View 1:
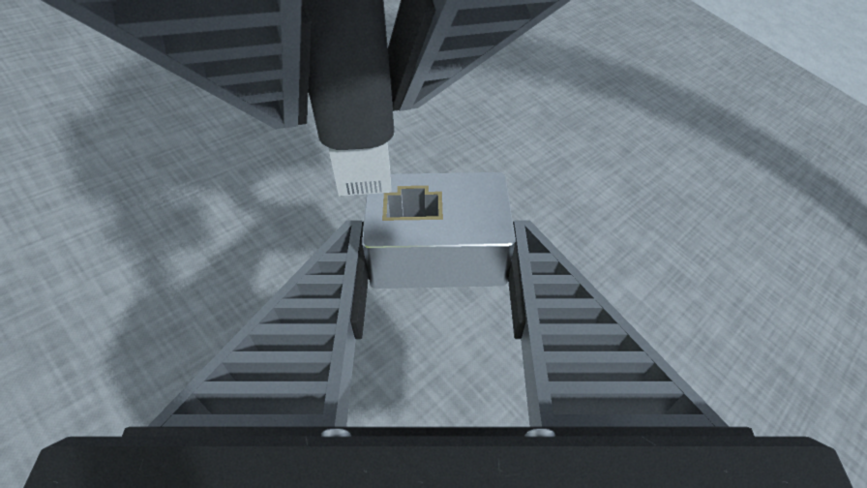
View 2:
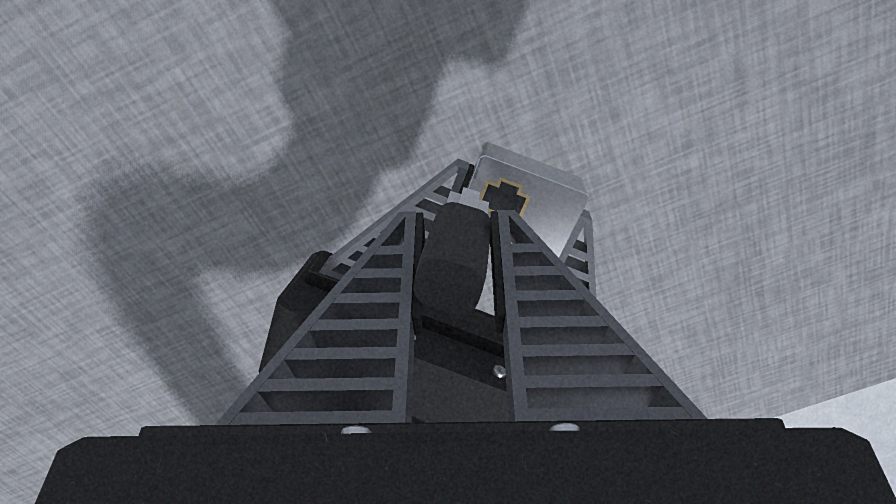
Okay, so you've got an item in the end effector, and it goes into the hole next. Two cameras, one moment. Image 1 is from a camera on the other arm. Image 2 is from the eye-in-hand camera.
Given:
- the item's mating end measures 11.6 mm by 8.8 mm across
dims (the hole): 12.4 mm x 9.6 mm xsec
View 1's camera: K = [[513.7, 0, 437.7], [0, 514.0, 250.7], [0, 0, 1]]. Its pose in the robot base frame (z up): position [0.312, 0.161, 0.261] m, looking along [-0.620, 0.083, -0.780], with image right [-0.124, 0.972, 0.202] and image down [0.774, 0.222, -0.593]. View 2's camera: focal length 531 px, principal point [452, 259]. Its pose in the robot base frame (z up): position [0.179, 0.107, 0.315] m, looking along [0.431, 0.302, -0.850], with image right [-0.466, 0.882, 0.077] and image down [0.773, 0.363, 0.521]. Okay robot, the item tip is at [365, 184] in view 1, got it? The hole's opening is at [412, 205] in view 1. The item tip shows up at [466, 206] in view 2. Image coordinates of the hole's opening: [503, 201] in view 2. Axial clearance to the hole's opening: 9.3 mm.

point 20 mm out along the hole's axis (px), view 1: [409, 139]
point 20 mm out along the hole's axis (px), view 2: [501, 226]
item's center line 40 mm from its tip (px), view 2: [452, 268]
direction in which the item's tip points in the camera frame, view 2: [0.10, -0.44, 0.89]
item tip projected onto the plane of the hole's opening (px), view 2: [469, 196]
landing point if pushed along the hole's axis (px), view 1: [369, 212]
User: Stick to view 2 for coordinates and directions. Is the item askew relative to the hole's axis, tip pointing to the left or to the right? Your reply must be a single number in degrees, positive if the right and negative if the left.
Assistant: 0.0
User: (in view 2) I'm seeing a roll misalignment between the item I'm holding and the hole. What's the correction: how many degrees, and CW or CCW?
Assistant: 4.2° CW
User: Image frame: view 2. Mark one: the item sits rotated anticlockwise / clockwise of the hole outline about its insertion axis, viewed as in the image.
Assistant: anticlockwise
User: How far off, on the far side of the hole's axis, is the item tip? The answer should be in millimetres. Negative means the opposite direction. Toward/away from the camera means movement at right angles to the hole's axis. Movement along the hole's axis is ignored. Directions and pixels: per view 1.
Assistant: -1.0
